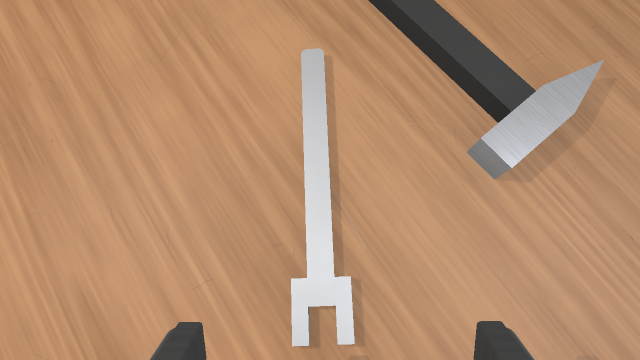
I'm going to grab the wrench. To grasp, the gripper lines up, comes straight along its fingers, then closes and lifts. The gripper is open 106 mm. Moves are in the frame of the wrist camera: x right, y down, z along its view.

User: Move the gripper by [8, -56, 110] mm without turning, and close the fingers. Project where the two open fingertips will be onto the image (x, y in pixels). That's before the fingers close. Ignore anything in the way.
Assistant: [265, 191] and [418, 188]

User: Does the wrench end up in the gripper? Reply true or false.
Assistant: true
